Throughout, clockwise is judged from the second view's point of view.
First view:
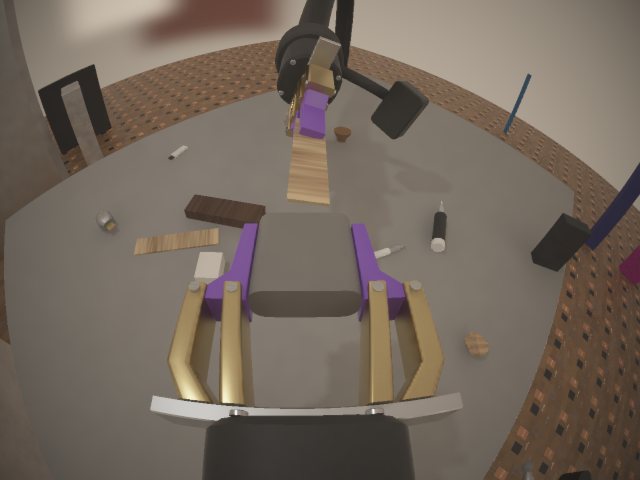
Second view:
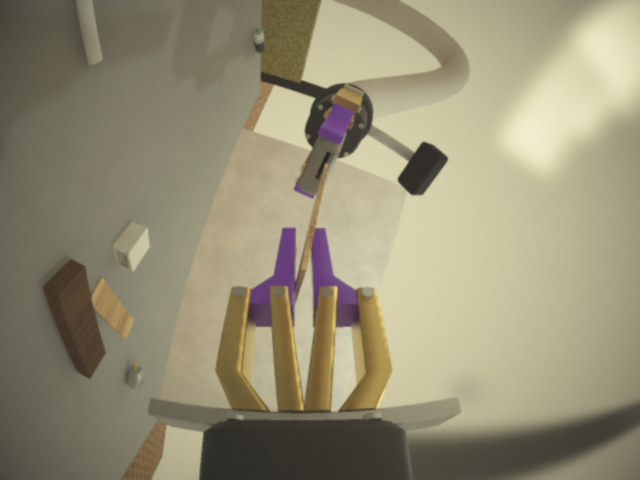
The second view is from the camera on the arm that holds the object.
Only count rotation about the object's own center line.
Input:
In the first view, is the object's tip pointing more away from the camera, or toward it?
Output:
toward
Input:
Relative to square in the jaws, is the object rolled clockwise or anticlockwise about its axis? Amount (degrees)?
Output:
clockwise, 12 degrees
